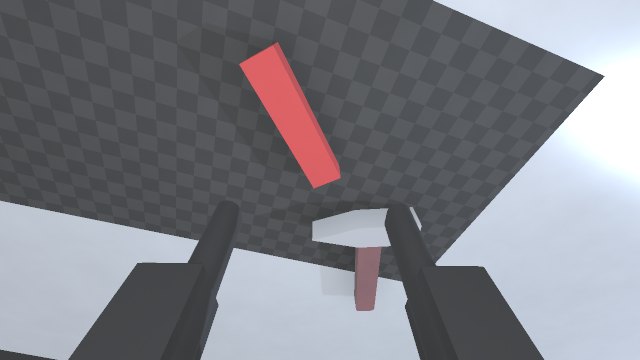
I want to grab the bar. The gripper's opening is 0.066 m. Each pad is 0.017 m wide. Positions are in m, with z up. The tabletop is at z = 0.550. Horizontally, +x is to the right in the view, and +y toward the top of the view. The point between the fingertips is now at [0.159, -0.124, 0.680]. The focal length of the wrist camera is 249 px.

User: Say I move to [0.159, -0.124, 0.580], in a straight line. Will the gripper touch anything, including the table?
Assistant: No

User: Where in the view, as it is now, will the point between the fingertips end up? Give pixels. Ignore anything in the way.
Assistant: [315, 129]

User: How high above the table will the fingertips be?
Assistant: 0.030 m
